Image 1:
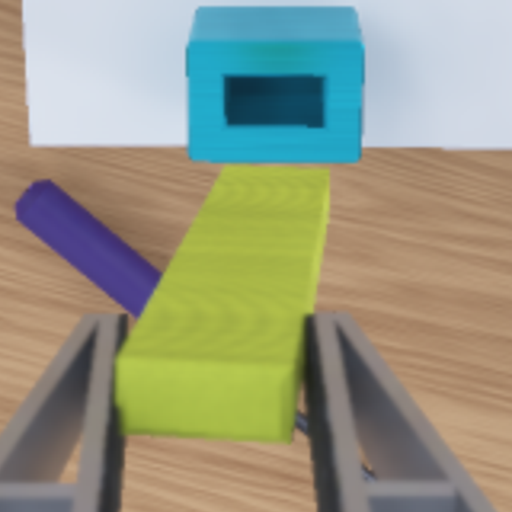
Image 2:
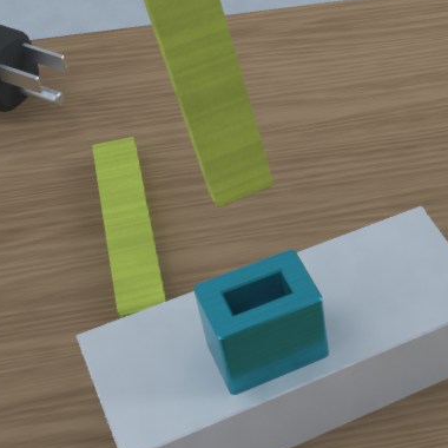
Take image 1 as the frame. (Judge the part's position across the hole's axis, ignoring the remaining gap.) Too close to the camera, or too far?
Too far.
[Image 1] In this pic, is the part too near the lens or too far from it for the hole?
Too far
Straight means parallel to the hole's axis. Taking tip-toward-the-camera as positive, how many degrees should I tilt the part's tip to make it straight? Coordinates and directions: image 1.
8.1 degrees
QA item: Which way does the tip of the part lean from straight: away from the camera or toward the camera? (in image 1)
The tip leans 8.1° away from the camera.
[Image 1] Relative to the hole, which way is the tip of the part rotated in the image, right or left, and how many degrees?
Right, 4.1 degrees
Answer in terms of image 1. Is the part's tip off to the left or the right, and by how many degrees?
The right, 4.1°
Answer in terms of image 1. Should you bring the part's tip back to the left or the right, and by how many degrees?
The left, 4.1°
